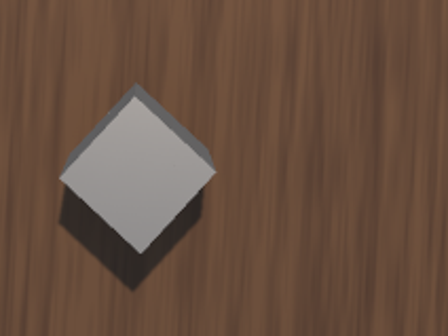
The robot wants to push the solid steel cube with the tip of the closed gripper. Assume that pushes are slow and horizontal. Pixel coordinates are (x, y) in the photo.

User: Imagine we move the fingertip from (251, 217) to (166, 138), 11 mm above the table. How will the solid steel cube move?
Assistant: It slides, and turns counterclockwise by about 45° (seen from above).
